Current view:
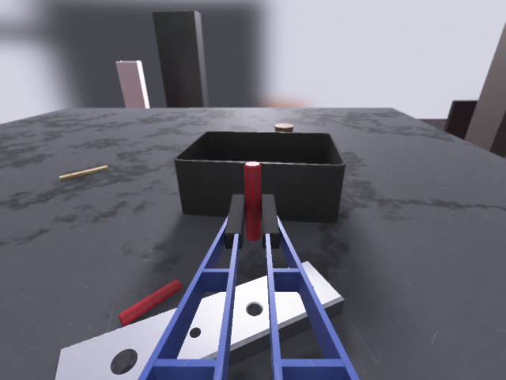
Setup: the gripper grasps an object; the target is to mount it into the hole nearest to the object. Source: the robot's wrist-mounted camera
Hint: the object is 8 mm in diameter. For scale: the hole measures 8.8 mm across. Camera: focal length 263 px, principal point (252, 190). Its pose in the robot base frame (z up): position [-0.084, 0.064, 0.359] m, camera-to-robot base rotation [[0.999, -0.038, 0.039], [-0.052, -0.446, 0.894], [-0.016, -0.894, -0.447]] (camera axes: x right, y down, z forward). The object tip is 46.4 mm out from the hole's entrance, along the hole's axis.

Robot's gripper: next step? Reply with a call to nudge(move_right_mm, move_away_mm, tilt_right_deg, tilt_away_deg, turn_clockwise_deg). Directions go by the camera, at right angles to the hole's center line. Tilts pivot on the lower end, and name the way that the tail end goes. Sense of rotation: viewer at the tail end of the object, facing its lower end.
nudge(-0.3, -6.6, 0, -3, 0)
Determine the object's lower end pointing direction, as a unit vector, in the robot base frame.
[-0.01, -0.05, -1.00]
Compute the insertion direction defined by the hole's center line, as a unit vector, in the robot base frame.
[0.00, 0.00, -1.00]
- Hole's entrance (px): (254, 308)
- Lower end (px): (253, 237)
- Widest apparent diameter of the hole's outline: 15 px
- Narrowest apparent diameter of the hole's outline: 13 px
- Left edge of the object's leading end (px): (247, 237)
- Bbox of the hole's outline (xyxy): [246, 302, 261, 315]
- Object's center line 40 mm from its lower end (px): (252, 165)
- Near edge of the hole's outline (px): (254, 315)
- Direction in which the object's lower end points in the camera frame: [0.01, 0.92, 0.40]
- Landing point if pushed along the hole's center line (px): (254, 299)
